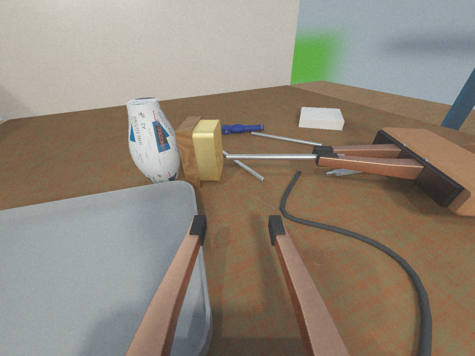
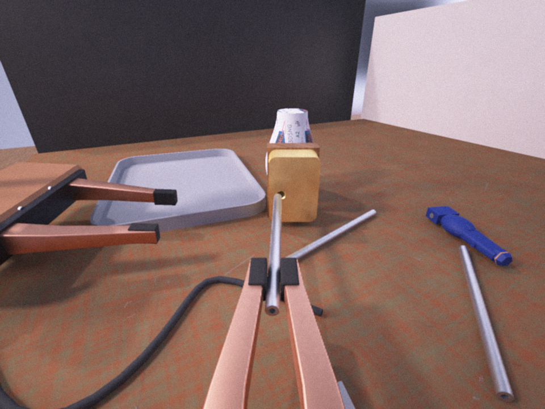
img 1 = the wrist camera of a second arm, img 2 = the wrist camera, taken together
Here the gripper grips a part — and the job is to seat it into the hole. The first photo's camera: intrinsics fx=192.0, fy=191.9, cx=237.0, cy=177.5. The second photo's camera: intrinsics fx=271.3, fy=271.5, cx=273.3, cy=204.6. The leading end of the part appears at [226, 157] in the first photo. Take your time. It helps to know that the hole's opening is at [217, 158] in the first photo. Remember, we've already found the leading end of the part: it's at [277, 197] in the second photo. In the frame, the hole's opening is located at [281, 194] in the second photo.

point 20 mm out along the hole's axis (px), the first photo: [234, 158]
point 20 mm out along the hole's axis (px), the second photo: [281, 204]
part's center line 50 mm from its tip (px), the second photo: [276, 225]
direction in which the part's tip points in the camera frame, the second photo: [0.03, -0.43, 0.90]
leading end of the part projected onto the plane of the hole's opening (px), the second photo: [277, 192]
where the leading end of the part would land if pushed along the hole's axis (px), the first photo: [217, 157]

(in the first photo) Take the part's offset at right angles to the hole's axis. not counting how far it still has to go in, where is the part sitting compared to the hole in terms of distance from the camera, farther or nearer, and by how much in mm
nearer, 4.4 mm

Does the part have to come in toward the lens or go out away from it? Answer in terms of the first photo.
out

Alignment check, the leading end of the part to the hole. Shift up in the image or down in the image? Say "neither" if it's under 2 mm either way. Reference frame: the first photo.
neither

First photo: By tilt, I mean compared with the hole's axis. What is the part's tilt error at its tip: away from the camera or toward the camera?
The tip is off by 2° away from the camera.

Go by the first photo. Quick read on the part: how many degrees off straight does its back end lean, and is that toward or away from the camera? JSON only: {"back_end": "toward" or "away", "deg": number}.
{"back_end": "toward", "deg": 2}

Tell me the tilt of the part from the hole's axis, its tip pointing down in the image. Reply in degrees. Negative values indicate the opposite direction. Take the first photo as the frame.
1

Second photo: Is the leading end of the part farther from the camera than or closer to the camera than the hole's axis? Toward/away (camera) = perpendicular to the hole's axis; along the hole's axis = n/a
closer

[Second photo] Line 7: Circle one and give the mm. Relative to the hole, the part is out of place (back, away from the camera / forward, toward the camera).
Forward, toward the camera, 3.2 mm

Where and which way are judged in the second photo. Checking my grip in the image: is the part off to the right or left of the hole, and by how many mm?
Left, 3.1 mm

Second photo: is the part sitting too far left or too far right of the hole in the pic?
too far left
